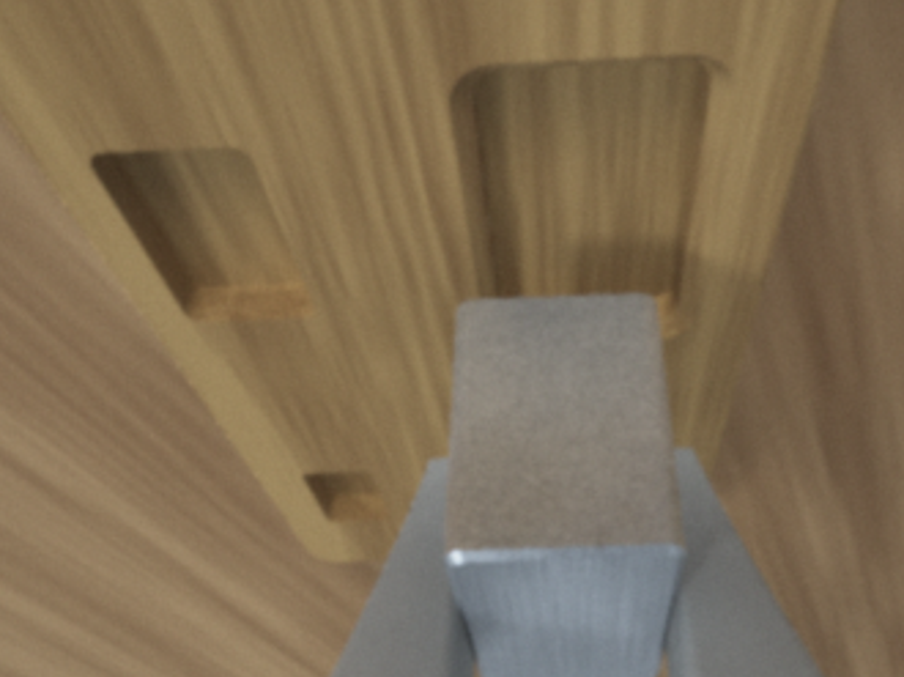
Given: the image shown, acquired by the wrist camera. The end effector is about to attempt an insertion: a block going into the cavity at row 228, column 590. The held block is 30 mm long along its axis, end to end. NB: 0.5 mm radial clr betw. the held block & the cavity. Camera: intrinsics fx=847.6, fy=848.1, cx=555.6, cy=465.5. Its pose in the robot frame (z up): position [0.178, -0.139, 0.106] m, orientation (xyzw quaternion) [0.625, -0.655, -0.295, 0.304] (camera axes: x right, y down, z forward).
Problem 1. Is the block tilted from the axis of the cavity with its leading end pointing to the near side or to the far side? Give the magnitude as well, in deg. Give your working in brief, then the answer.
Leading end at (560, 393)
20 mm back along its center line: (565, 545)
If it were straight, that would be at (567, 550)
The difference has a component of 4.6 px to the near side
At about 3.84 px/mm, that's 4.6 / 3.84 = 1.2 mm
Its rear end leans asin(1.2 / 20) = 3° that way, so its leading end points to the far side
So: 3° to the far side
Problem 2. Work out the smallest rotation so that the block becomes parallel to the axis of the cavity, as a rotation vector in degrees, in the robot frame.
[1, -3, 0]
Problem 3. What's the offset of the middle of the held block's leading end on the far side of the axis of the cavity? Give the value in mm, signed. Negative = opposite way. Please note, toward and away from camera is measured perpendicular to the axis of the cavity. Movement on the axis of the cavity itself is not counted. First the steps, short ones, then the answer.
Leading end at (560, 393), cavity at (590, 228)
Gap along the axis ≈ 8.1 mm
Pushed straight in, it lands at (557, 339)
Its miss has a component of 107.8 px to the far side
Scale that way ≈ 5.94 px/mm
Offset = 107.8 / 5.94 = 18.1 mm
So: 18.1
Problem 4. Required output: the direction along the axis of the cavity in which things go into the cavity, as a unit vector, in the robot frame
[0.18, 0.00, -0.98]
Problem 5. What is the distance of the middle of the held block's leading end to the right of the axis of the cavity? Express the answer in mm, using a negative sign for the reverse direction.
-4.4
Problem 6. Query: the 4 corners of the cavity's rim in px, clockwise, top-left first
(467, 85), (718, 73), (678, 329), (501, 337)
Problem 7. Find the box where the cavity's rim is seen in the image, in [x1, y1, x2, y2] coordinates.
[467, 73, 718, 337]
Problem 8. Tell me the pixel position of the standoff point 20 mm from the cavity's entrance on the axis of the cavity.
(602, 387)
